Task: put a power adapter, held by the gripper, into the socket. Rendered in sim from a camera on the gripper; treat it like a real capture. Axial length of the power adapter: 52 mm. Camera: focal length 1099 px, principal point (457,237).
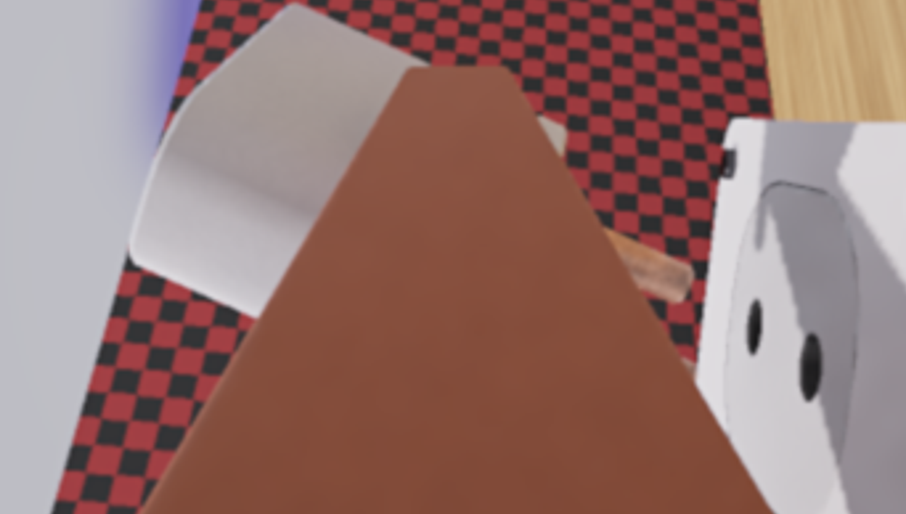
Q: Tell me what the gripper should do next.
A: Swing the power adapter's back end 19° down in the image and 4° away from the camera, pivoting on its tip. Turn it 23° counterclockwise, as seen from its back end. Move the power adapter 2.0 mm toward the camera. Then slide it straight in.
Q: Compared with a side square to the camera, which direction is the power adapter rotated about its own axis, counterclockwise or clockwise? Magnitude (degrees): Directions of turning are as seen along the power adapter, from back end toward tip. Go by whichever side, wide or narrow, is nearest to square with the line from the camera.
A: clockwise, 28°
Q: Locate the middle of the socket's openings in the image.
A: (779,345)
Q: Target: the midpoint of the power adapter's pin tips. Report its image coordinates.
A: (687,333)
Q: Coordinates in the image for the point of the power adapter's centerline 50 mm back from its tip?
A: (236,126)
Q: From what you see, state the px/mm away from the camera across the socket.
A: 3.1
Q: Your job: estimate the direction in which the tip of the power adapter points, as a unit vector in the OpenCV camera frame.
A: [0.91, 0.41, 0.04]
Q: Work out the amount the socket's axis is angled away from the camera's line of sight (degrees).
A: 73°
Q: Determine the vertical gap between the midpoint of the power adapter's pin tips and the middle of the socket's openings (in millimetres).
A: 8.9 mm
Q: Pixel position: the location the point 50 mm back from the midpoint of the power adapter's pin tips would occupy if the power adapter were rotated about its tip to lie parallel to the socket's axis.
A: (196,288)
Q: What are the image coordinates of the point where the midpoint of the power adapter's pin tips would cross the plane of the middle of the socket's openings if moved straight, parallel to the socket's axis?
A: (774,341)
